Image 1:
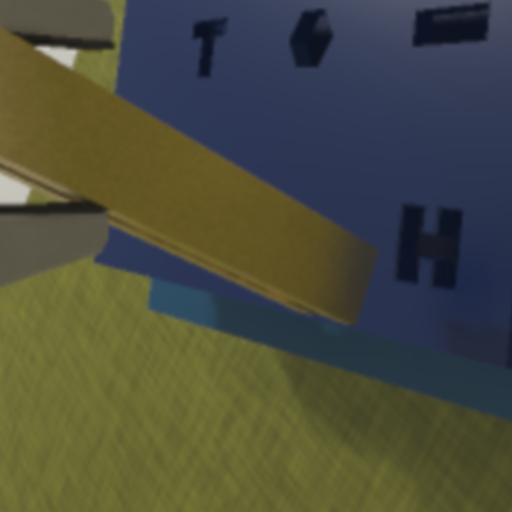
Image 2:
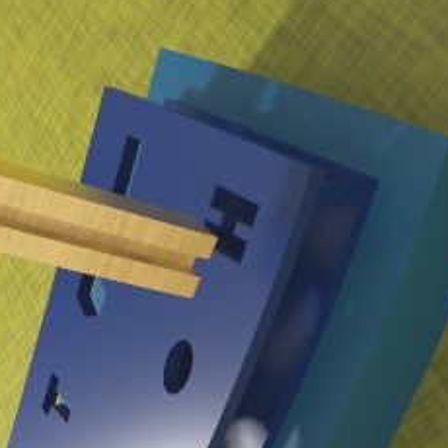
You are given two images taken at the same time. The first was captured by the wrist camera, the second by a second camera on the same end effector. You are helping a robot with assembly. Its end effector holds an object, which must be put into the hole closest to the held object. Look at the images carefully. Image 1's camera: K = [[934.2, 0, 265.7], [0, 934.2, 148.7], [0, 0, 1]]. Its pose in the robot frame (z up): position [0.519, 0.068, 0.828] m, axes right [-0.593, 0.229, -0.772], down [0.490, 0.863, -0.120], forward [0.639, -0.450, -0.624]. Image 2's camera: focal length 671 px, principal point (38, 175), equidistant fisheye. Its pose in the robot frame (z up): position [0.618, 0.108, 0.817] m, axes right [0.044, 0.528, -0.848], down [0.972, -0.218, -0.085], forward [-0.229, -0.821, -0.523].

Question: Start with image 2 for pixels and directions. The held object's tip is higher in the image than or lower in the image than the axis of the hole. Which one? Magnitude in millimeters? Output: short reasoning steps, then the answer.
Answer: Tip at (191, 255), hole at (227, 223)
Gap along the axis ≈ 13.7 mm
Pushed straight in, it lands at (243, 256)
Its miss has a component of 31.8 px toward the bottom of the picture
Scale that way ≈ 5.36 px/mm
Offset = 31.8 / 5.36 = 5.9 mm
Answer: lower, 5.9 mm
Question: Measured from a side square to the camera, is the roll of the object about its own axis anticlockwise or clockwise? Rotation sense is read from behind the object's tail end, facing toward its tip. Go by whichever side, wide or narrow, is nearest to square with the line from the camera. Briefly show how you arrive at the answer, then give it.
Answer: Across its tip, its midline runs from (178, 284) to (203, 226)
Square to the camera, that would run from (182, 287) to (199, 224)
So it's rolled about 15° clockwise
Answer: clockwise
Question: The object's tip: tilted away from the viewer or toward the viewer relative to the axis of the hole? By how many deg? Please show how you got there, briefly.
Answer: If it were straight, the object would be seen about 45° from end-on
It's seen about 59° from end-on
Its tail end leans 59 - 45 = 14° away from the viewer, so its tip points toward the viewer
Answer: toward, 14°
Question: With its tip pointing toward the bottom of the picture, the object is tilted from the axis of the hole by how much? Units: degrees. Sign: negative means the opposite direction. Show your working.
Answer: Tip at (191, 255)
30 mm back along its center line: (27, 212)
If it were straight, that would be at (42, 252)
The difference has a component of 40.1 px toward the top of the picture
At about 6.71 px/mm, that's 40.1 / 6.71 = 6.0 mm
Its tail end leans asin(6.0 / 30) = 12° that way, so its tip points toward the bottom of the picture
Answer: 12
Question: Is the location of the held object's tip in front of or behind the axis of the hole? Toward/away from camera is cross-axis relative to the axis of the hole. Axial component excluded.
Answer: in front
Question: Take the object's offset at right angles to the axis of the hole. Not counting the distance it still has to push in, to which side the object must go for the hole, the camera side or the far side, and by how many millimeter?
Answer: To the far side, 4.3 mm.
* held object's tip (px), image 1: (337, 281)
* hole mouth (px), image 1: (427, 246)
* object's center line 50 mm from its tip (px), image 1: (62, 137)
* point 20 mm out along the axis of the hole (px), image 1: (328, 238)
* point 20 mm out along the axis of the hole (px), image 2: (148, 219)
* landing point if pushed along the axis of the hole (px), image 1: (403, 284)
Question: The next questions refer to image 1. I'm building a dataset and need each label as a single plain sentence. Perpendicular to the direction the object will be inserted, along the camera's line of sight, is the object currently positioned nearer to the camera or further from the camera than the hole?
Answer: It is positioned further from the camera.
